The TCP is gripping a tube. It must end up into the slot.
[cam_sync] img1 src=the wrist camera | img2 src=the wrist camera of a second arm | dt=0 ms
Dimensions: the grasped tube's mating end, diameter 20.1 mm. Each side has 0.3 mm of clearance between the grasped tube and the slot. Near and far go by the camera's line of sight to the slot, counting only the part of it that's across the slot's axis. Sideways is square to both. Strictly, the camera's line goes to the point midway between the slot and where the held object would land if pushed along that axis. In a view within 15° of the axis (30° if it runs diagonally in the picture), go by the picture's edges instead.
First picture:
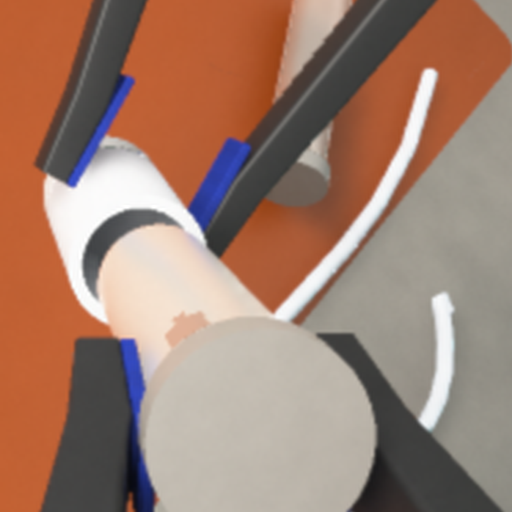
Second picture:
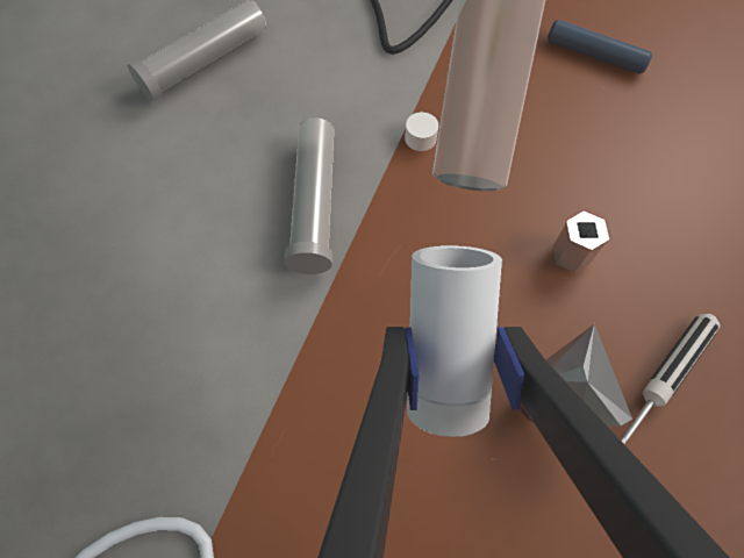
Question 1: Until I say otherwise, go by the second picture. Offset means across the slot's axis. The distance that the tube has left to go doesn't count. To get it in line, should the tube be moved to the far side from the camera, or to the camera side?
To the far side from the camera, 2 mm.

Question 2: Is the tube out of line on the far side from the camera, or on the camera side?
On the camera side, 2 mm.

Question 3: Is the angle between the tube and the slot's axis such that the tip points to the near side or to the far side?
far side

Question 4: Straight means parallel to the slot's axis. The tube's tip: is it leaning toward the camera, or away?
away

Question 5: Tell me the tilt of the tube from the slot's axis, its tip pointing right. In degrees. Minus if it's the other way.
-7
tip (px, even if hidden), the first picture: [157, 283]
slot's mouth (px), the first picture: [138, 262]
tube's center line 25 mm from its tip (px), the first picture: [178, 315]
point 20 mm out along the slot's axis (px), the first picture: [157, 298]
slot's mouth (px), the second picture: [456, 257]
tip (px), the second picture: [468, 182]
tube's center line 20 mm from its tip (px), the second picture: [482, 105]
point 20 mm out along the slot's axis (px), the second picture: [460, 187]
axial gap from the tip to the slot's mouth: 22 mm
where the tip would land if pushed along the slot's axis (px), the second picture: [464, 259]
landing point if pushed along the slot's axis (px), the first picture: [137, 246]
